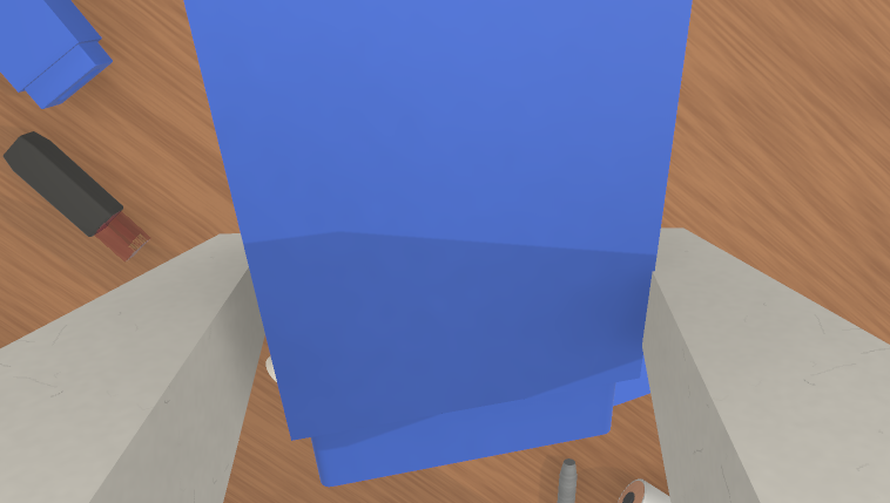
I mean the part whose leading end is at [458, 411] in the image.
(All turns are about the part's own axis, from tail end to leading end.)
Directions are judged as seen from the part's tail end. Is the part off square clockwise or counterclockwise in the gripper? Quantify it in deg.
12° counterclockwise
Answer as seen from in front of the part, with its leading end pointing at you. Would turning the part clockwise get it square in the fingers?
no
